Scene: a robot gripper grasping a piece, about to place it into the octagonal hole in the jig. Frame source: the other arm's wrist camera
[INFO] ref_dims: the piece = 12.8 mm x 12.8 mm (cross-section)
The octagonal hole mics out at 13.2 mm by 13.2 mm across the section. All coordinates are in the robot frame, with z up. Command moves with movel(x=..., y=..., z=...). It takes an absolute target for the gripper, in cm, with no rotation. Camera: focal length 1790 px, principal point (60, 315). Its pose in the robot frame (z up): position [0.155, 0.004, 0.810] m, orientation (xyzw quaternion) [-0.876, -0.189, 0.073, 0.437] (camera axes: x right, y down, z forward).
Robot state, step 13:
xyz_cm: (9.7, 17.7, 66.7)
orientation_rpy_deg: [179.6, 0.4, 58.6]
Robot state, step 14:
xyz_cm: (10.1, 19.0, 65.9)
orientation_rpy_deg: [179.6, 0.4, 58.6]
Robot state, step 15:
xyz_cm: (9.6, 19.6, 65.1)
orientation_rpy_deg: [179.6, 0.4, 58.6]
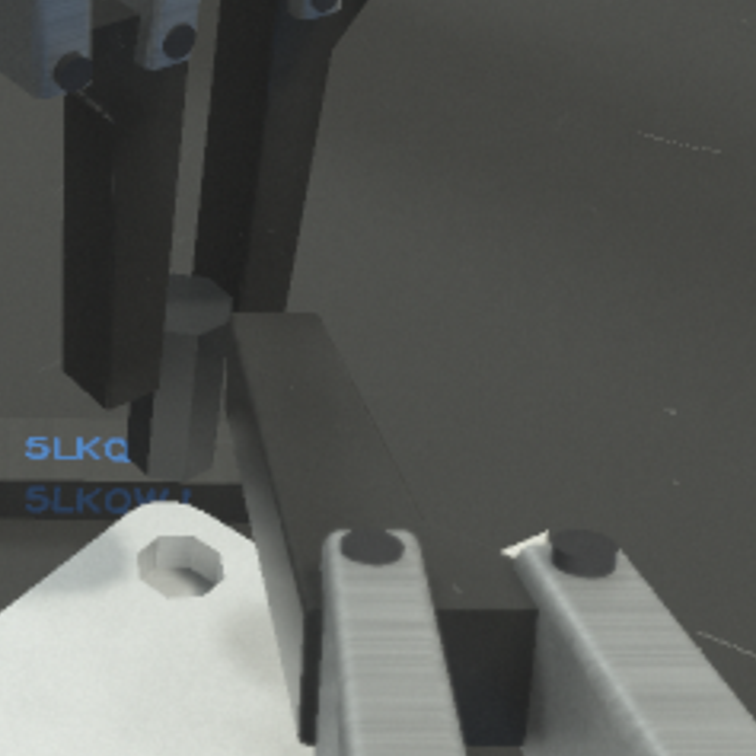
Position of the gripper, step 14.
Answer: (10.1, 19.0, 65.9)
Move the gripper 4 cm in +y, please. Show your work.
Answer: Now at (9.6, 19.6, 65.1)
Move by (0.0, 4.0, 0.0)
x: 9.6 + 0.0 = 9.6
y: 19.6 + 4.0 = 23.6
z: 65.1 + 0.0 = 65.1
=> movel(x=9.6, y=23.6, z=65.1)
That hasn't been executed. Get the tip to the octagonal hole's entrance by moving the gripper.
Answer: movel(x=10.0, y=19.5, z=62.9)
